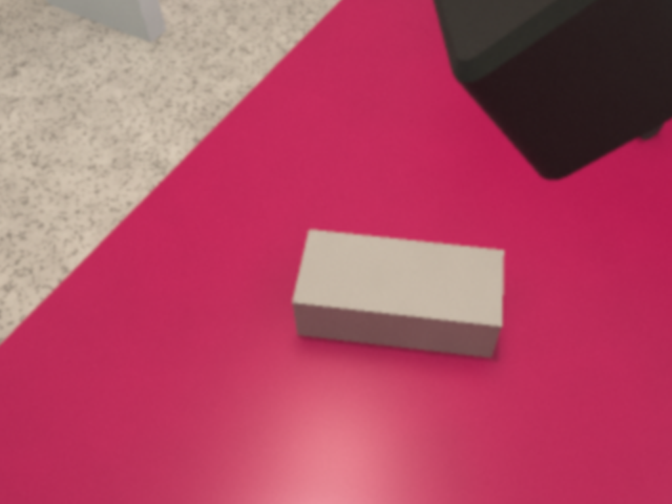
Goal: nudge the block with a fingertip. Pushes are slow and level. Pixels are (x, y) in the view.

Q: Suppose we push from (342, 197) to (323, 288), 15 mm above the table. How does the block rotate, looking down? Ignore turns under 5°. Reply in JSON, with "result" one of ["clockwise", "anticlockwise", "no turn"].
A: {"result": "anticlockwise"}
